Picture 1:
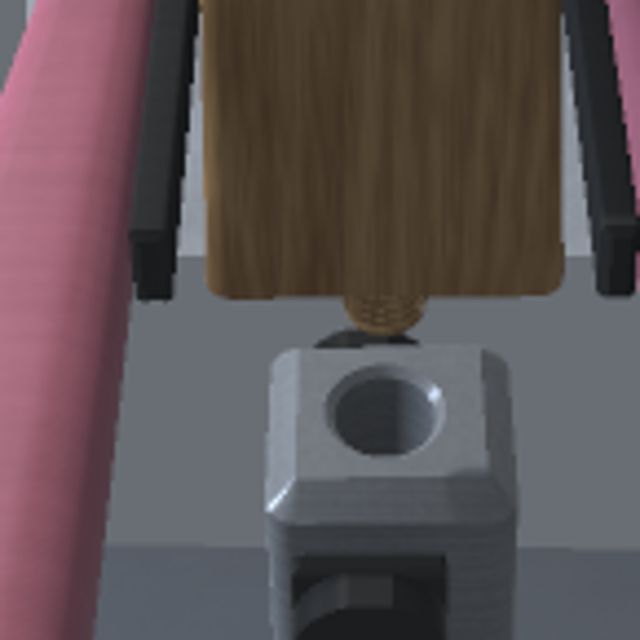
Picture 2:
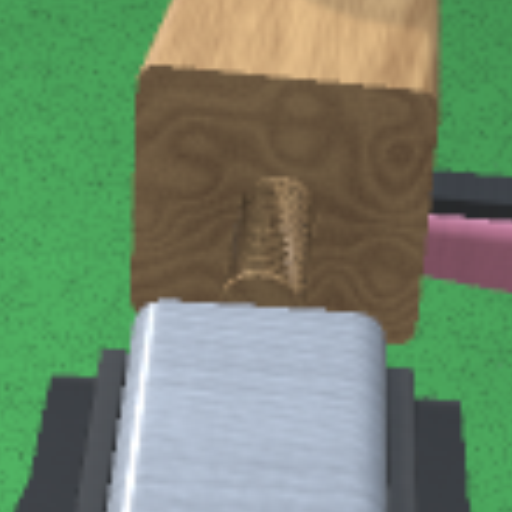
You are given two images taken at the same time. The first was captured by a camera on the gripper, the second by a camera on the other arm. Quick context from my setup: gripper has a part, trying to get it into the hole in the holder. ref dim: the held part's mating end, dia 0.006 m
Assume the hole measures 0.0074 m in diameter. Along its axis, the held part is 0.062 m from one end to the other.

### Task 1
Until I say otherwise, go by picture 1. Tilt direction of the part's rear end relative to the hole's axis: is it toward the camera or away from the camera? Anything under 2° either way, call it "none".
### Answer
toward
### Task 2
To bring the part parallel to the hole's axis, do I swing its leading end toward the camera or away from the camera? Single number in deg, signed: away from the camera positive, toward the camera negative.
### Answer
-4
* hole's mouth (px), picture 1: [385, 410]
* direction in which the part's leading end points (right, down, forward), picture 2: [-0.12, 0.53, -0.84]
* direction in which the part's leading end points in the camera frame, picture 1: [0.02, 0.81, 0.59]
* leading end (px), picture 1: [385, 304]
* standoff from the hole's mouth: 11 mm
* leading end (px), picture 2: [260, 308]
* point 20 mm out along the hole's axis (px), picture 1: [382, 203]
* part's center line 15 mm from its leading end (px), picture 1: [382, 151]
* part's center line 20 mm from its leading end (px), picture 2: [288, 167]
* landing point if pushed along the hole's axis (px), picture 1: [386, 410]
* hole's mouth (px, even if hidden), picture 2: [254, 395]
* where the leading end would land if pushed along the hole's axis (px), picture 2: [254, 396]
